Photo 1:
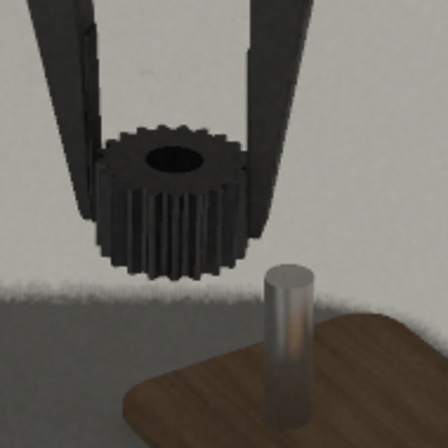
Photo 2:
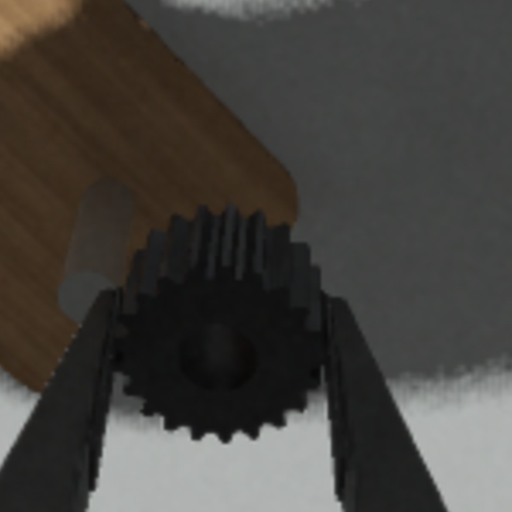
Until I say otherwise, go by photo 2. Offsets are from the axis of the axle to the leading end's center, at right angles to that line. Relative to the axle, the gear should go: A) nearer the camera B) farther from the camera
B
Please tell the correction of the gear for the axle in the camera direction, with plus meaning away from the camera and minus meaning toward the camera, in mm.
+9.4 mm
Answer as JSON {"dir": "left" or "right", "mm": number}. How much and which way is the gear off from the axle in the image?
{"dir": "right", "mm": 19.4}
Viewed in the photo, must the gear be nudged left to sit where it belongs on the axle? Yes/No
Yes
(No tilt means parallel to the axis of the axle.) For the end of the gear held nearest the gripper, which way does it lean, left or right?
left
